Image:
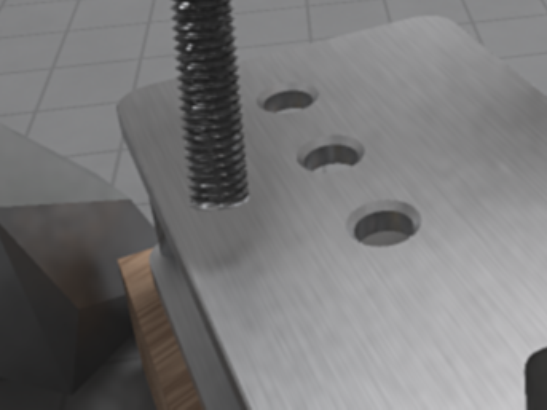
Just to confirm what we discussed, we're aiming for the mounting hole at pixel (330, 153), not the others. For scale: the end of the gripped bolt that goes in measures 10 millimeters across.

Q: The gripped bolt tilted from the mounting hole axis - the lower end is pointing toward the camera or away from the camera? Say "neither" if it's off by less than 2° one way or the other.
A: toward

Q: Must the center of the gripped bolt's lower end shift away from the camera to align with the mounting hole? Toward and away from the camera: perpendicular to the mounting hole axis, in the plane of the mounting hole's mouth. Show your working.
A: Lower end at [219, 201], mounting hole at [330, 153]
Gap along the axis ≈ 9.3 mm
Pushed straight in, it lands at [227, 247]
Its miss has a component of 75.3 px toward the camera
Scale that way ≈ 3.21 px/mm
Offset = 75.3 / 3.21 = 23.5 mm
So: yes

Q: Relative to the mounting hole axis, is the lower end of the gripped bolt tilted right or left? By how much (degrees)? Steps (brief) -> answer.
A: Lower end at [219, 201]
30 mm back along its center line: [203, 20]
If it were straight, that would be at [191, 38]
The difference has a component of 10.7 px right
At about 6.68 px/mm, that's 10.7 / 6.68 = 1.6 mm
Its top leans asin(1.6 / 30) = 3° that way, so its lower end points left
So: left, 3°

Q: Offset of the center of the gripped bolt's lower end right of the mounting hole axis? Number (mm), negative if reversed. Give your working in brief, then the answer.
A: Lower end at [219, 201], mounting hole at [330, 153]
Gap along the axis ≈ 9.3 mm
Pushed straight in, it lands at [227, 247]
Its miss has a component of 114.8 px left
Scale that way ≈ 5.67 px/mm
Offset = 114.8 / 5.67 = 20.2 mm
So: -20.2

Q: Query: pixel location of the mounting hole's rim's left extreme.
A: [303, 157]

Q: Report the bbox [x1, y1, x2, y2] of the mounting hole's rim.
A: [303, 138, 357, 168]

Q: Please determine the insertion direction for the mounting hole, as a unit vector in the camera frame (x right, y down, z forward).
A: [0.03, 0.90, 0.44]
